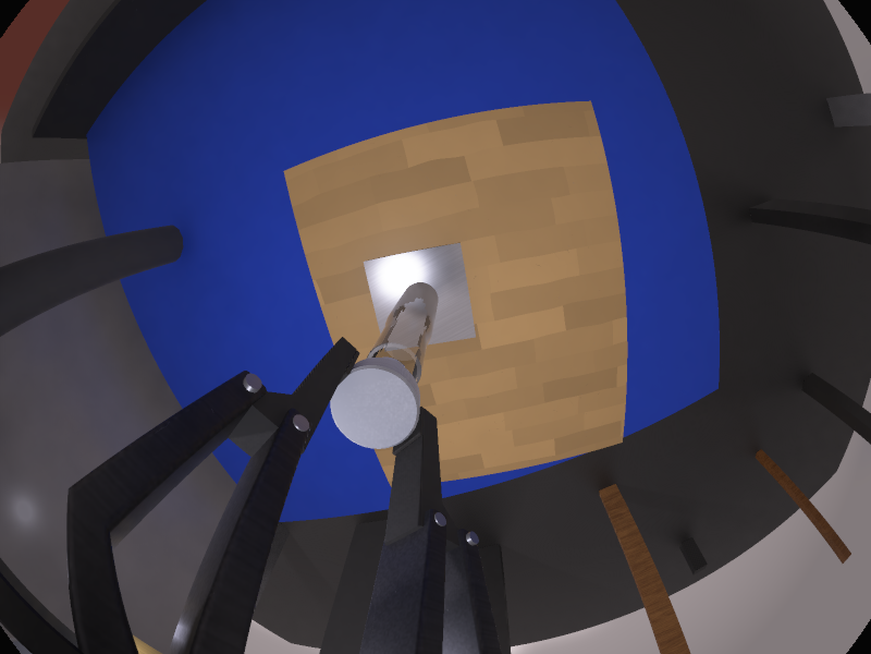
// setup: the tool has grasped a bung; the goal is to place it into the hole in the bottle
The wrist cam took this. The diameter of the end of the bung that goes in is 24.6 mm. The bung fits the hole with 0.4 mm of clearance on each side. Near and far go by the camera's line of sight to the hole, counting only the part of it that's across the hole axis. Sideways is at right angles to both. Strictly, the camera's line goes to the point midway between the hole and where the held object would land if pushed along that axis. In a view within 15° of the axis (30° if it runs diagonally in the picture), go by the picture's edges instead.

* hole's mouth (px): (392, 369)
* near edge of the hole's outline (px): (401, 348)
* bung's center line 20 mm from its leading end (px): (380, 392)
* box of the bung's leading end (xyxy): [363, 357, 409, 400]
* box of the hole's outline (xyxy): [369, 346, 417, 390]
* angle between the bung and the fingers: 12 deg
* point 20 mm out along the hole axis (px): (385, 388)
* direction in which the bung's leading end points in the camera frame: [-0.02, -0.15, 0.99]
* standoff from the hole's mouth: 10.2 mm
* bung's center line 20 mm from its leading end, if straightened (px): (378, 400)
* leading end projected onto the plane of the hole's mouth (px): (390, 370)
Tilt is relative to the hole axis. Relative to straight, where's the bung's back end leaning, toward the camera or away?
It's leaning toward the camera.
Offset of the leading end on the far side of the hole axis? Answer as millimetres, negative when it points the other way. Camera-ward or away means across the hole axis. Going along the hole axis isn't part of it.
1.0
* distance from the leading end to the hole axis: 1.5 mm
